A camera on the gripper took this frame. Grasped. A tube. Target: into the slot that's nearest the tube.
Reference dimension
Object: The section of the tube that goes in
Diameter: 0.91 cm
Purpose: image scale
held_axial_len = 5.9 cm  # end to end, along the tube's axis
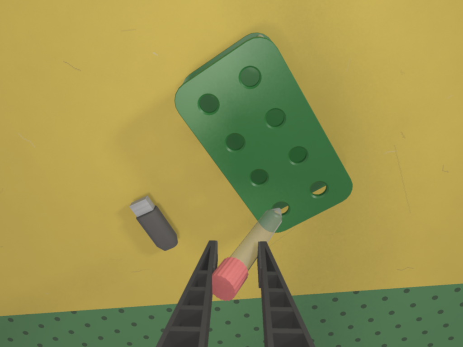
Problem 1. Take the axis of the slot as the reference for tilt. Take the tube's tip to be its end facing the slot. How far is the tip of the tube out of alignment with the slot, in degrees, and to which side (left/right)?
26 degrees, right

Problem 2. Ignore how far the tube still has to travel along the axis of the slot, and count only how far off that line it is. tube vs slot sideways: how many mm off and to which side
8 mm, right

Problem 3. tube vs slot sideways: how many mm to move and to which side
8 mm, left
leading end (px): (278, 209)
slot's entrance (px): (258, 177)
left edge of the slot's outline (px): (250, 179)
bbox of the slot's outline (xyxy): [250, 170, 267, 185]
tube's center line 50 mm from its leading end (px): (232, 272)
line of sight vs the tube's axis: 36°
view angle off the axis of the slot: 27°
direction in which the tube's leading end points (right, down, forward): [0.45, -0.40, 0.80]
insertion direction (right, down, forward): [0.01, -0.44, 0.90]
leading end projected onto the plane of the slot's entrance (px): (272, 176)
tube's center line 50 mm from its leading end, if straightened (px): (292, 282)
